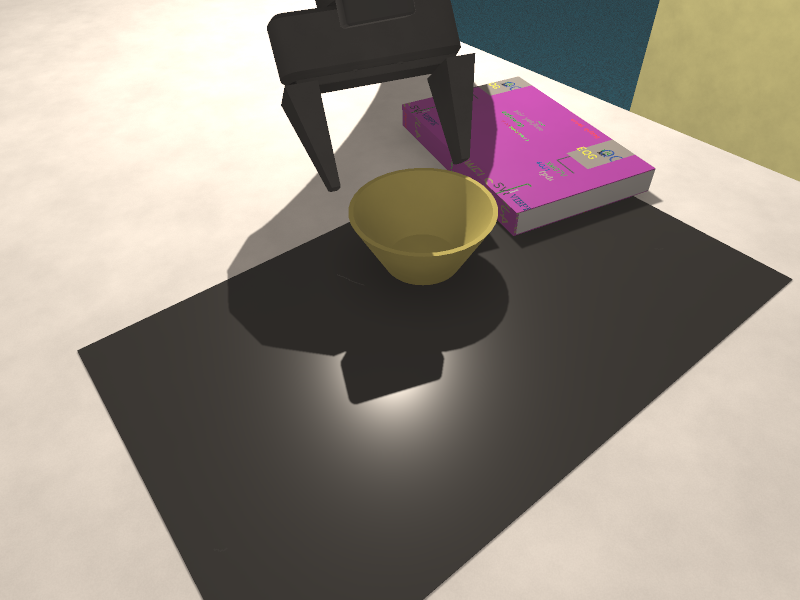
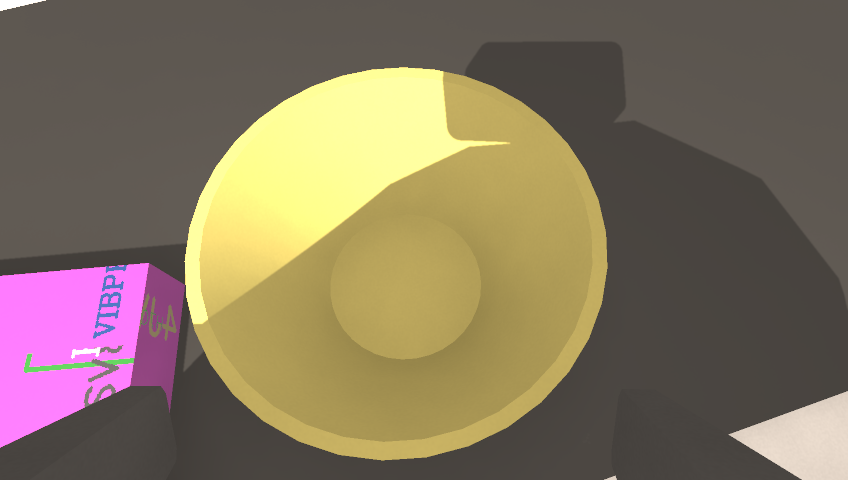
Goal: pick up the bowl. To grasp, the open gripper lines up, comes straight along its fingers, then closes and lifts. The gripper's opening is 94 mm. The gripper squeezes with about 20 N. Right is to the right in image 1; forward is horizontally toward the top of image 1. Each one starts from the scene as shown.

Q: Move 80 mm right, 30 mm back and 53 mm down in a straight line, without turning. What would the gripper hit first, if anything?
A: The bowl

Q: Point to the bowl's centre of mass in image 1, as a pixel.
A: (422, 237)

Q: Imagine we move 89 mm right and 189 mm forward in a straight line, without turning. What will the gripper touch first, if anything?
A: Nothing
